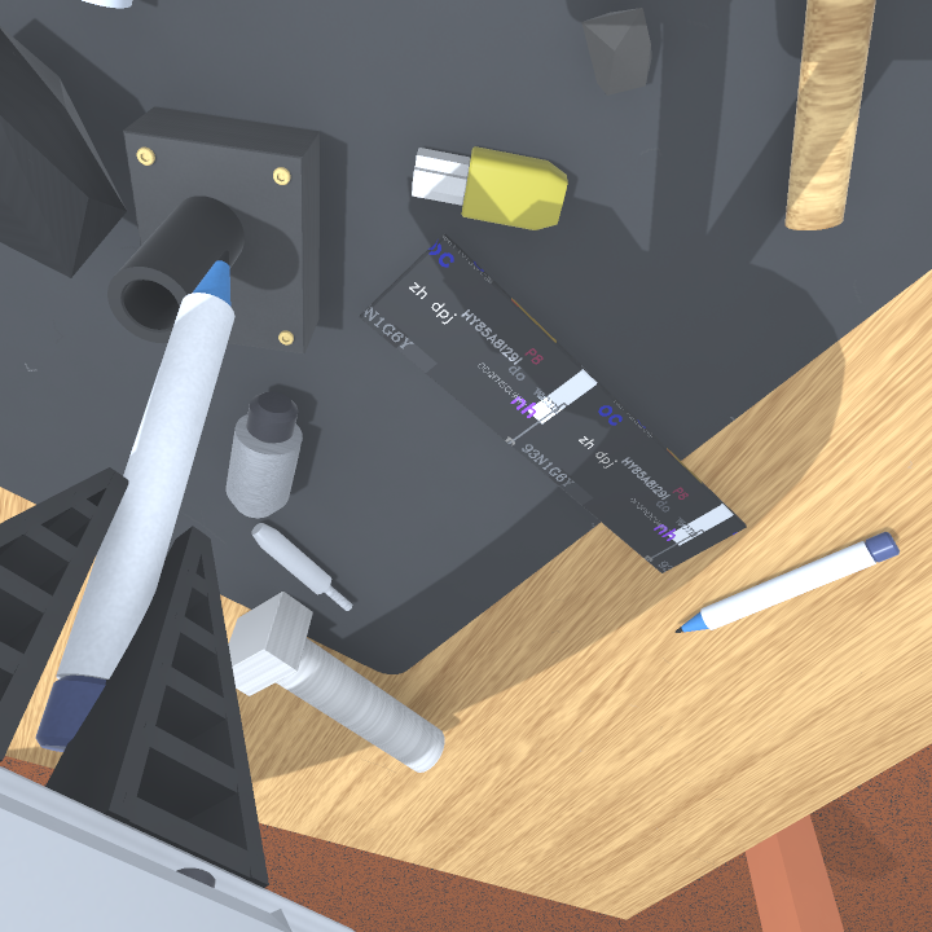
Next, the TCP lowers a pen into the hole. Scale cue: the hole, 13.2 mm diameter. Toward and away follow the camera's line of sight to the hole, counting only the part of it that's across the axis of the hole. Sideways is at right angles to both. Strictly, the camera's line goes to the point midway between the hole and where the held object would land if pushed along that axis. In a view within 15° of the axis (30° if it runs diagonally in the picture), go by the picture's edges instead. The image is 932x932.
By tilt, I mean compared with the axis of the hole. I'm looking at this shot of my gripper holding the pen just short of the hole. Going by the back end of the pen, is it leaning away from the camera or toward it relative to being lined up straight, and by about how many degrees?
Away from the camera, 17.0°

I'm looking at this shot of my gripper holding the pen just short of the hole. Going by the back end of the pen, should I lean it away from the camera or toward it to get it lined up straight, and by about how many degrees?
Toward the camera, 17.0°

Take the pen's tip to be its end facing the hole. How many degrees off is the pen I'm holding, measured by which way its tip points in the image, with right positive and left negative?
-12.8°

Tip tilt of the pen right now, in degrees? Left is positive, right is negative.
+12.8°

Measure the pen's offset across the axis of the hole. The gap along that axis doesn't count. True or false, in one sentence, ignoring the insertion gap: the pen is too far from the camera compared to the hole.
False, it is not too far from the camera.

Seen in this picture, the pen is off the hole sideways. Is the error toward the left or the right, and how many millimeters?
Toward the right, 6 mm

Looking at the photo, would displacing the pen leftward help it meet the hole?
Yes

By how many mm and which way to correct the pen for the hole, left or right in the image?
6 mm left
